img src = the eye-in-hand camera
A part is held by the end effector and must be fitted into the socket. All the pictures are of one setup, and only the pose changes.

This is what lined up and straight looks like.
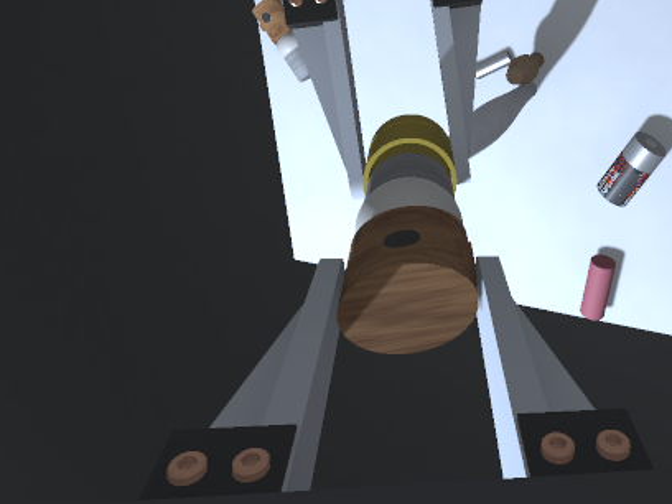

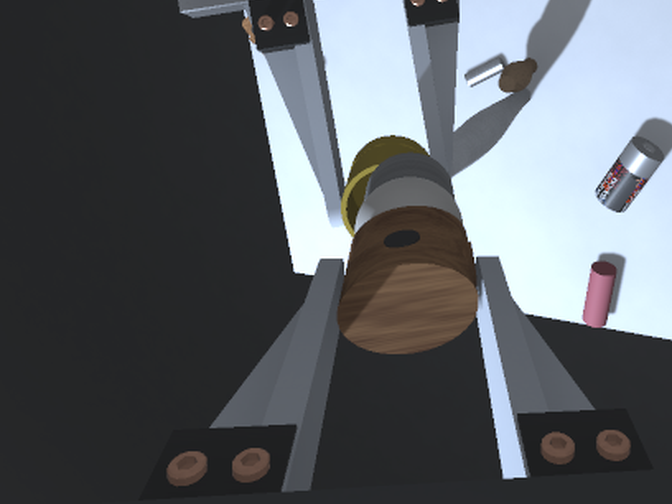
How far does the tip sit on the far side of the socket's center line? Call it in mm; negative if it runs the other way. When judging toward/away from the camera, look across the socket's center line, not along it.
-6

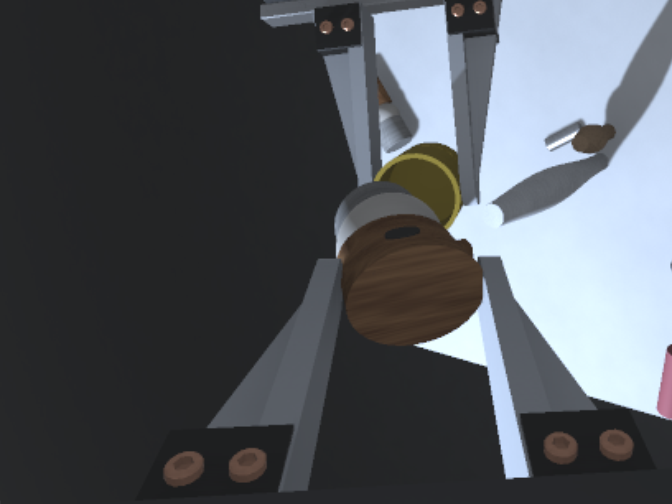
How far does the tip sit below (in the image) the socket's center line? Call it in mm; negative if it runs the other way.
5

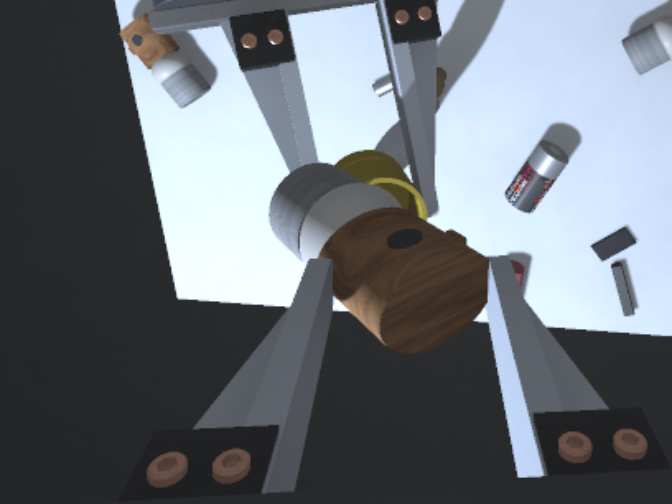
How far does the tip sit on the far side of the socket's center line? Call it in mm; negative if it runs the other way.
-17

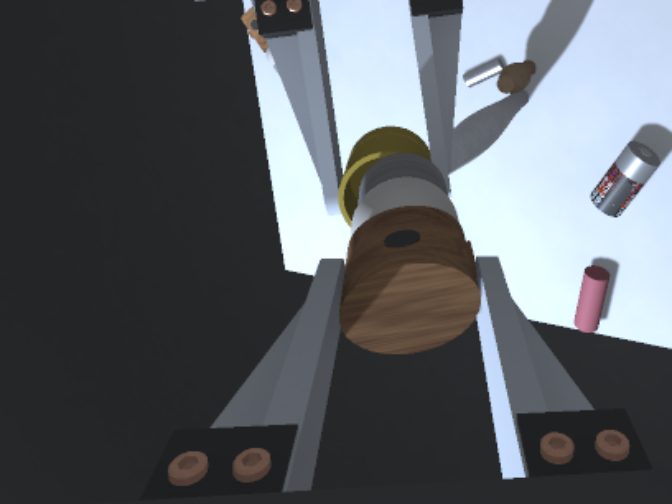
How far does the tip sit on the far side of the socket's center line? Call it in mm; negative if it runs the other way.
-3

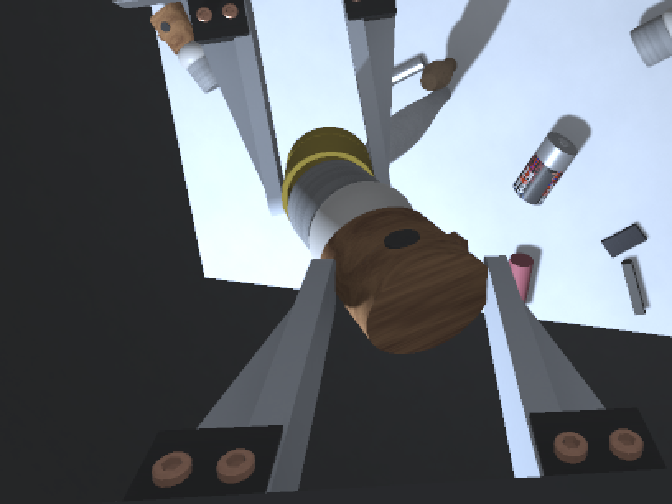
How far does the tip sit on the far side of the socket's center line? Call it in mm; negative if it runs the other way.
-4

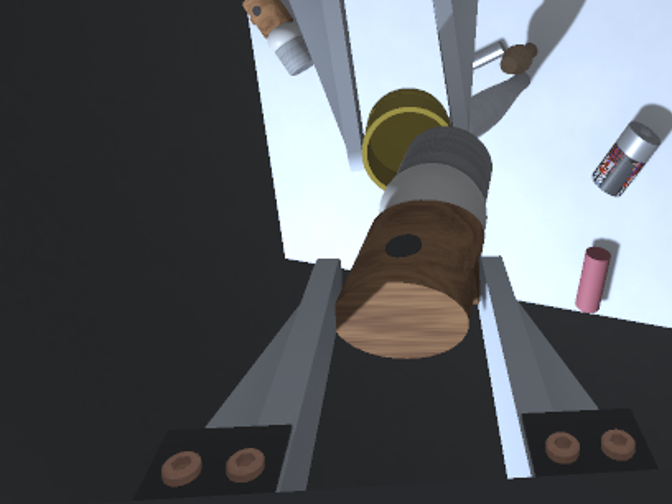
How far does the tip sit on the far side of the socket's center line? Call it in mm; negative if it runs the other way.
2

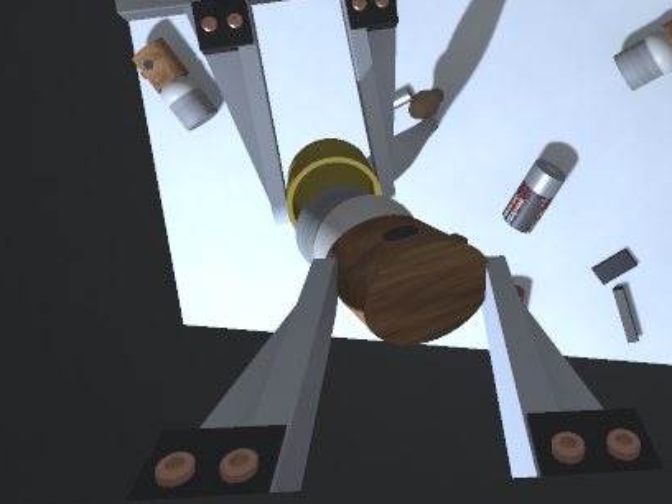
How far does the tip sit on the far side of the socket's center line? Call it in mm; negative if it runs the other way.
4
